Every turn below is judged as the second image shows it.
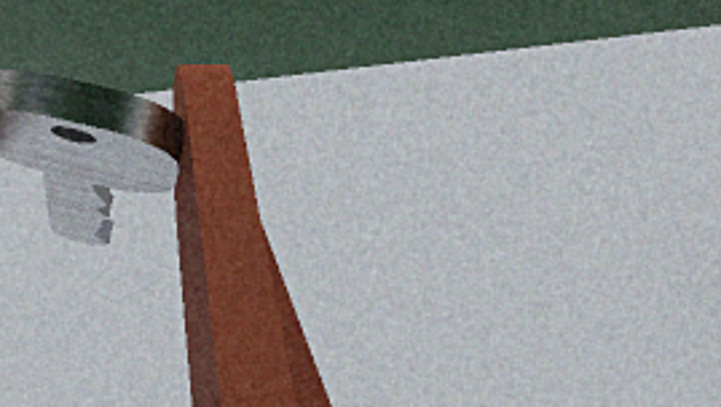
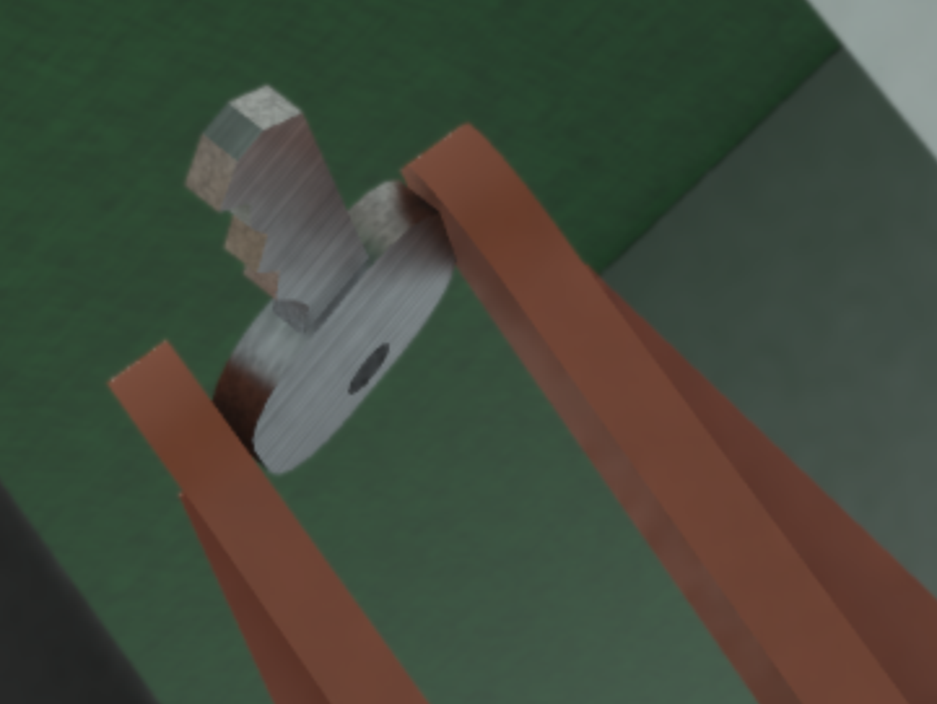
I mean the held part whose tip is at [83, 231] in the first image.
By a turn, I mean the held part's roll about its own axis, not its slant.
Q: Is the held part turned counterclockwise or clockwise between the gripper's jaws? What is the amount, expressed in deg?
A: counterclockwise, 14.8 deg

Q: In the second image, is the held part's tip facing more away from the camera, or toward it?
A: toward

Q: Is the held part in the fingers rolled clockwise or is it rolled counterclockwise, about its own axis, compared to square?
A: counterclockwise
